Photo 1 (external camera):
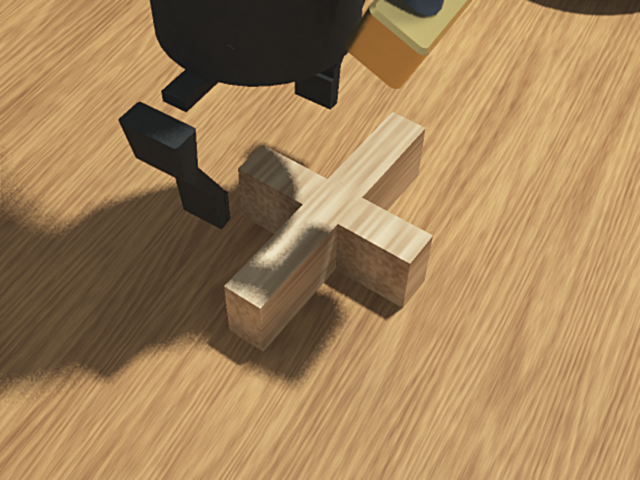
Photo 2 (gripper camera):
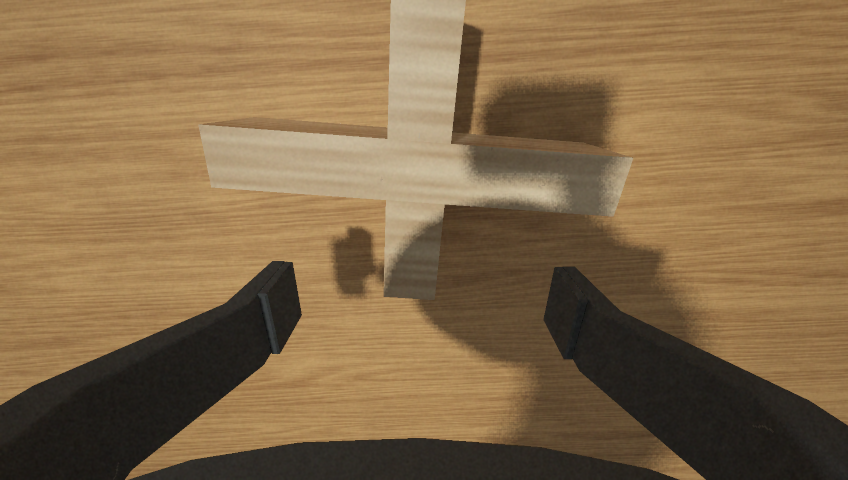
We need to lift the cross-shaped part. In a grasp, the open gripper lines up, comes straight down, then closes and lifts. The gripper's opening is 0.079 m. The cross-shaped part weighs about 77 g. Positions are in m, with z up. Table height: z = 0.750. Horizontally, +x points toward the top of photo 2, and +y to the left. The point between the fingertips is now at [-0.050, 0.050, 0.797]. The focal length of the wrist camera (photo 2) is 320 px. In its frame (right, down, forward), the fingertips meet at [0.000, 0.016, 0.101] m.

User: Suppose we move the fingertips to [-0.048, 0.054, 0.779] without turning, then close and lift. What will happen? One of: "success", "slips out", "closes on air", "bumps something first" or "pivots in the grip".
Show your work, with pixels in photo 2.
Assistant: Open fingertips: [303, 257] and [519, 261]
Their height above the table: 0.029 m
Way in: clear.
The fingers overlap it by 0.005 m from their tips.
Width at the pads: 0.019 m
Once gripped, the pads press on it head-on.
Weight: about 77 g
Center of mass: [418, 162], 0.033 m horizontally from the middle of where it's gripped
The pads can hold that.
Answer: success

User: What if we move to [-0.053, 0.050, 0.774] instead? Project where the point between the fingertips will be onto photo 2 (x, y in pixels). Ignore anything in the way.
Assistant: [423, 265]

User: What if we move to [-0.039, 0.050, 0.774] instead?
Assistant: [423, 231]

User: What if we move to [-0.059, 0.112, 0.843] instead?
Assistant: [108, 460]
